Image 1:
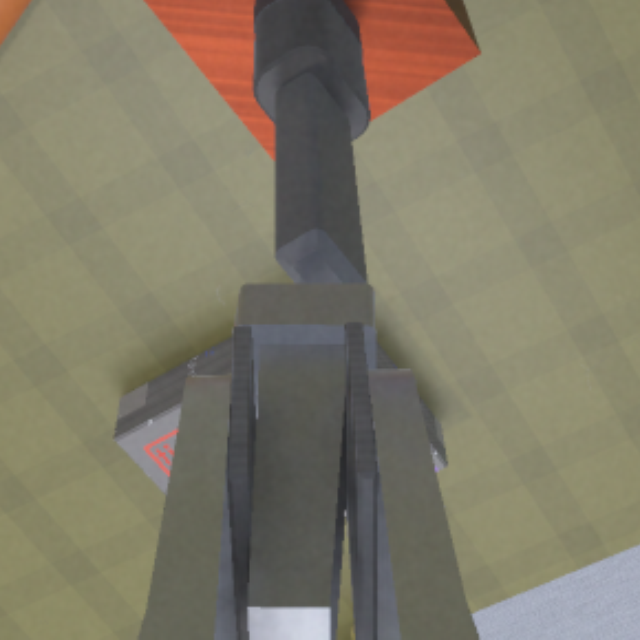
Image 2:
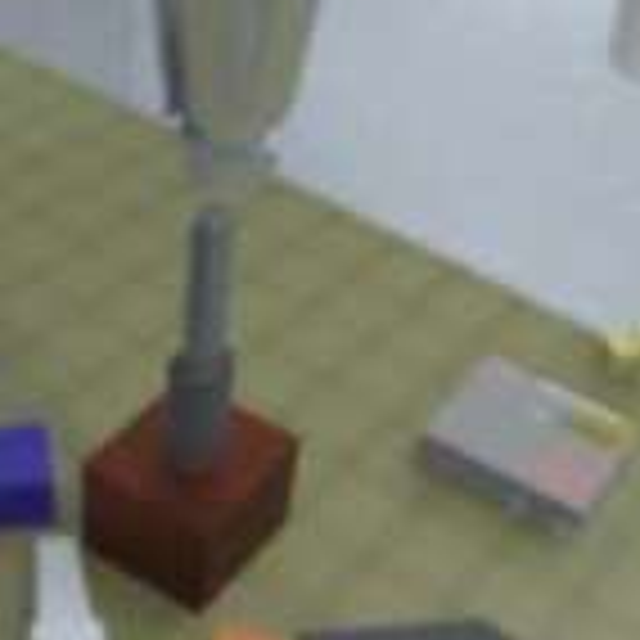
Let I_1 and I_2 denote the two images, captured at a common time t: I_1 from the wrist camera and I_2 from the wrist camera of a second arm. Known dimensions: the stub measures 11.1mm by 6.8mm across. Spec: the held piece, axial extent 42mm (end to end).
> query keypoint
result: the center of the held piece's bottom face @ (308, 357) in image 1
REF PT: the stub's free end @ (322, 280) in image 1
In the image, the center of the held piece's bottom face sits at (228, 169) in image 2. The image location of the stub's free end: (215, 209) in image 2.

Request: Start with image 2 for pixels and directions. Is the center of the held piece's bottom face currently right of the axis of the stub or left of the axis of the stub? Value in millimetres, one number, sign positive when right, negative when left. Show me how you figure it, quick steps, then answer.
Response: Leading end at (228, 169), stub at (215, 209)
Gap along the axis ≈ 12.0 mm
Pushed straight on, it lands at (224, 213)
Its miss has a component of 9.3 px right
Scale that way ≈ 4.3 px/mm
Offset = 9.3 / 4.3 = 2.2 mm
Answer: 2.2

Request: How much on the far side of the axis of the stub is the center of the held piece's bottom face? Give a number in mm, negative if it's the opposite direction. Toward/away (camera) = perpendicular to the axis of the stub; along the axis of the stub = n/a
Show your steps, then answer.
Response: Image 2: leading end at (228, 169), stub at (215, 209)
Image 1: leading end at (308, 357), stub at (322, 280)
Let g be the gap along the axis, d the offset away from image 2's camera, and s the offset to the right in image 2
s ≈ 2.2 mm
In image 2 it looks 9.4 mm out along the axis: 0.84 g + 0.54 d = 9.4
In image 1 it looks -2.0 mm across the axis (right is positive): 0.89 d - 0.46 s = -2.0
Solving: g = 11.9 mm, d = -1.1 mm
Answer: -1.1

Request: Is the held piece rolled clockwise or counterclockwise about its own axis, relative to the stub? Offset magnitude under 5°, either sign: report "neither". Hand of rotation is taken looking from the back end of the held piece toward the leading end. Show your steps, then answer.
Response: Across its leading end, its midline runs from (190, 177) to (265, 160)
Matched to the stub, that would run from (205, 188) to (250, 150)
So it's rolled about 33° clockwise
Answer: clockwise

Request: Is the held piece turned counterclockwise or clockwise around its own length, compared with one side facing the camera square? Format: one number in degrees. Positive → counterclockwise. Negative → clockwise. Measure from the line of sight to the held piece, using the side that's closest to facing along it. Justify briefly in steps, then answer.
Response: Across its leading end, its midline runs from (190, 177) to (265, 160)
Square to the camera, that would run from (187, 167) to (268, 170)
So it's rolled about 24° counterclockwise
Answer: 24

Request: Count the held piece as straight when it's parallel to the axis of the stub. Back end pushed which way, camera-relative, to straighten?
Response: Away from the camera.

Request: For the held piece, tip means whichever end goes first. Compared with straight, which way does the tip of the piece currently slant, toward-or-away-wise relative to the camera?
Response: Away from the camera

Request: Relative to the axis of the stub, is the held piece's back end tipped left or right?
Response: left

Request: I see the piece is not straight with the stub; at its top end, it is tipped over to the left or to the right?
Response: It is tipped to the left.
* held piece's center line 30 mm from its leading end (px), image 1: (296, 553)
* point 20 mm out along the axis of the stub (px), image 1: (329, 394)
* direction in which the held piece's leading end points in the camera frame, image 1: [0.03, -0.37, 0.93]
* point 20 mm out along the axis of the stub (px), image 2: (221, 135)
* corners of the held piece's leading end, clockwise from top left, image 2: (178, 160), (252, 144), (278, 177), (202, 195)
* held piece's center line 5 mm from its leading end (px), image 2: (228, 151)
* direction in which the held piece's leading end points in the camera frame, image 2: [0.02, 0.76, 0.65]
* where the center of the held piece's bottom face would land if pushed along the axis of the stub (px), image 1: (306, 292)

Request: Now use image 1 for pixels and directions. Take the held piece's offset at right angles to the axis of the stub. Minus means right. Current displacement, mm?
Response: 2.0 mm

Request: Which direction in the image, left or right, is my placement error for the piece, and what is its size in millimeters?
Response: Left, 2.0 mm

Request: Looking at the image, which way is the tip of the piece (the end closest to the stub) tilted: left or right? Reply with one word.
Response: right
